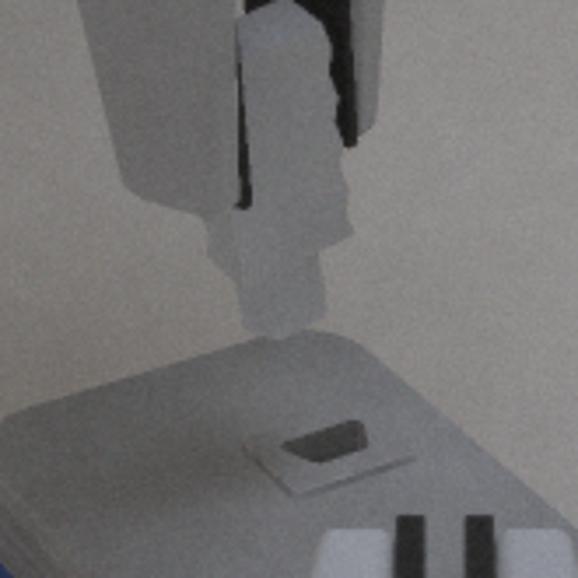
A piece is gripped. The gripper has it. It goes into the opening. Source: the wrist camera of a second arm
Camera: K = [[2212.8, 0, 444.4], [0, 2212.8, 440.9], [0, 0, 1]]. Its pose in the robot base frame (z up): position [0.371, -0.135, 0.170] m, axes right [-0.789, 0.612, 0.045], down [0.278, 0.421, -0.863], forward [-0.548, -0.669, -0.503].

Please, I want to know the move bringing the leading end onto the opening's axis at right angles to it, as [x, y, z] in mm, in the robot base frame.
[-7.9, 0.1, 0.0]
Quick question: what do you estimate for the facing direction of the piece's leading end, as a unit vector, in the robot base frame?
[-0.24, -0.12, -0.96]
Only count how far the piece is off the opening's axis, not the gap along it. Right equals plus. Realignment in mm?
6.3 mm
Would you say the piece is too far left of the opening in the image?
Yes
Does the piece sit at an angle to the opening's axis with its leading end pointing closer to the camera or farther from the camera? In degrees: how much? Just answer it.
farther, 9°
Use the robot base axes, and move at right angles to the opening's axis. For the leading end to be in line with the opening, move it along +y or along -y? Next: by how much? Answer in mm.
+y, 0.1 mm
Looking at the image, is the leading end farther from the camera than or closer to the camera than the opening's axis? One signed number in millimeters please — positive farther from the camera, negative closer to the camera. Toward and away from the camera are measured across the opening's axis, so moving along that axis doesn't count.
-4.8
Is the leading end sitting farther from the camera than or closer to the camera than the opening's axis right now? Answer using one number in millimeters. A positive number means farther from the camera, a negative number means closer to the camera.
-4.8
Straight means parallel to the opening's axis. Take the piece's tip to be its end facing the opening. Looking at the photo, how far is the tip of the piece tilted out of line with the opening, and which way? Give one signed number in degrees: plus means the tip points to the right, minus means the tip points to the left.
11°
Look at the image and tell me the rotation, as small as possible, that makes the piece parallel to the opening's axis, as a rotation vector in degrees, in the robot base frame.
[1, -14, 2]
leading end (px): [292, 319]
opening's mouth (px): [331, 443]
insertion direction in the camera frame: [-0.12, 0.81, 0.58]
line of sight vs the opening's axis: 54°
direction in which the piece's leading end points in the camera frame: [0.07, 0.71, 0.70]
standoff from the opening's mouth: 21.3 mm
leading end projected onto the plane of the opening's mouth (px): [279, 460]
